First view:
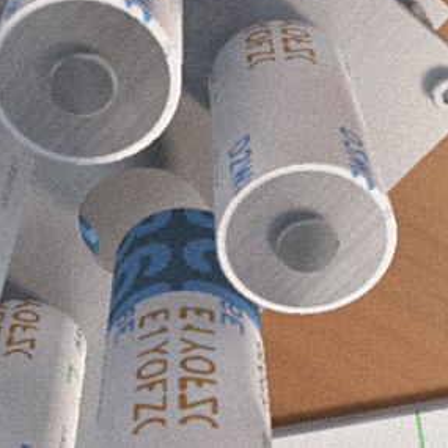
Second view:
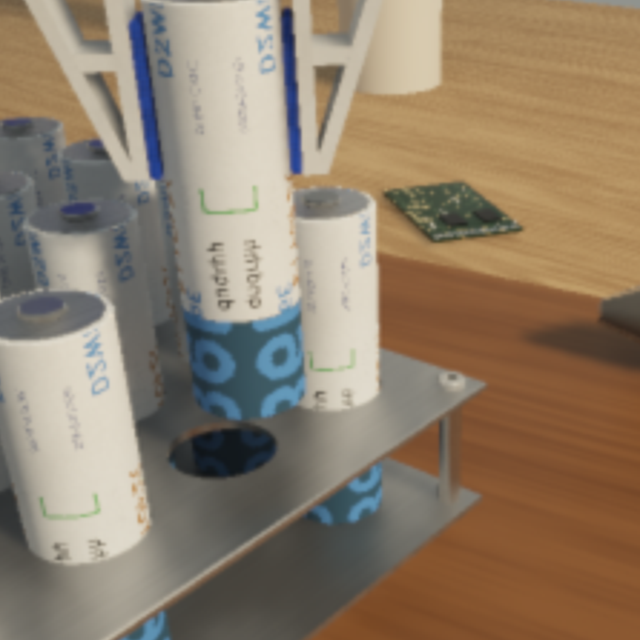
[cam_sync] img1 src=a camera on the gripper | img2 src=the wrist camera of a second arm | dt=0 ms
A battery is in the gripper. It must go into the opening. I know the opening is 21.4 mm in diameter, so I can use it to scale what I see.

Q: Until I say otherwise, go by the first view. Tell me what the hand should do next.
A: Move the battery 6.5 mm left and 1.1 mm to the far side. Then slide it straight in.
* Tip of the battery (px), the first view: (184, 265)
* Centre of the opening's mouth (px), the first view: (144, 225)
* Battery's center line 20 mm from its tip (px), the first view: (184, 357)
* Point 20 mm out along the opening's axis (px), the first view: (138, 306)
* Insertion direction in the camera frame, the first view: [-0.03, -0.39, 0.92]
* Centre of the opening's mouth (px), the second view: (222, 448)
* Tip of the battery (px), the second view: (250, 393)
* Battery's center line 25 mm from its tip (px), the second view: (238, 269)
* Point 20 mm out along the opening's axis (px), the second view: (211, 356)
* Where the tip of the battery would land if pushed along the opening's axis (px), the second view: (256, 445)
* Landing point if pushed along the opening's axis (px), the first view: (185, 221)
